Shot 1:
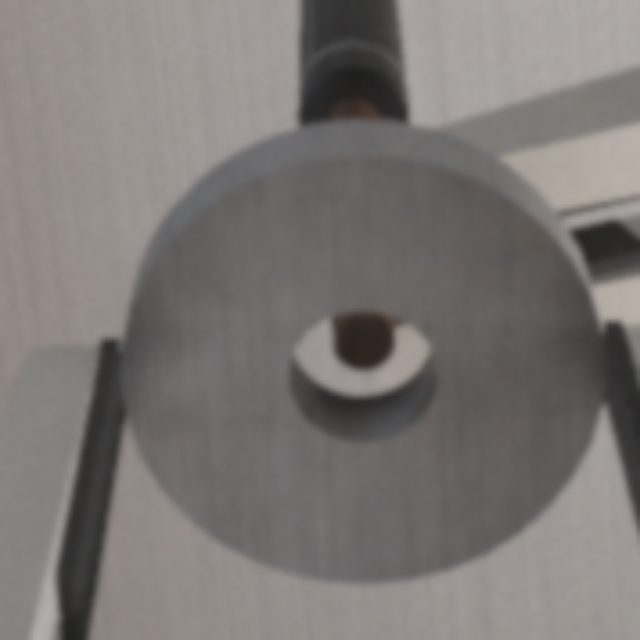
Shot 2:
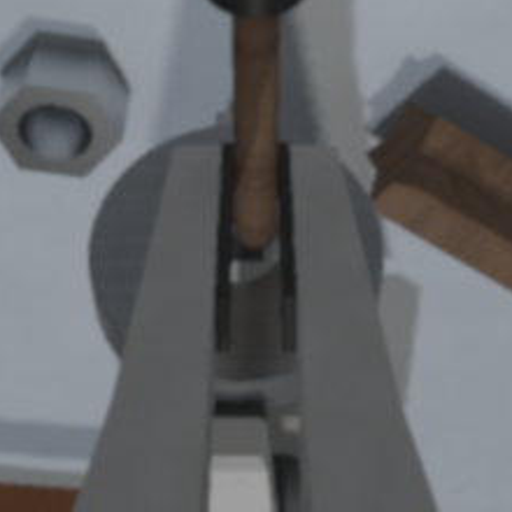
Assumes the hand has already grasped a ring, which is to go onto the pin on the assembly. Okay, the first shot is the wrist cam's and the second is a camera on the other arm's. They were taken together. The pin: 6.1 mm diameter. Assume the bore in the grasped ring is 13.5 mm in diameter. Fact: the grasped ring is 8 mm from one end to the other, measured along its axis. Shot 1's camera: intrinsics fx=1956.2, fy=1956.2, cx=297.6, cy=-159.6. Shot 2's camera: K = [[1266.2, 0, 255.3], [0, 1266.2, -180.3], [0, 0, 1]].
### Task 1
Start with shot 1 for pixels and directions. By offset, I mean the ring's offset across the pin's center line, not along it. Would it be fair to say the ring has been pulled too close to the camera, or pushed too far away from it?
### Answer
pulled
